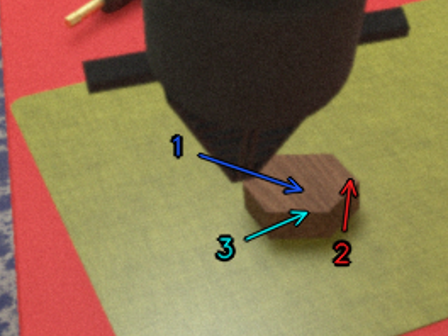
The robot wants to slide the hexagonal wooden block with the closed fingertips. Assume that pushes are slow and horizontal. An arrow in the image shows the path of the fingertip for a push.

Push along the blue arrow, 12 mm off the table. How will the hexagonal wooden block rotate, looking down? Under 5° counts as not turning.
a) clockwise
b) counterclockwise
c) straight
c
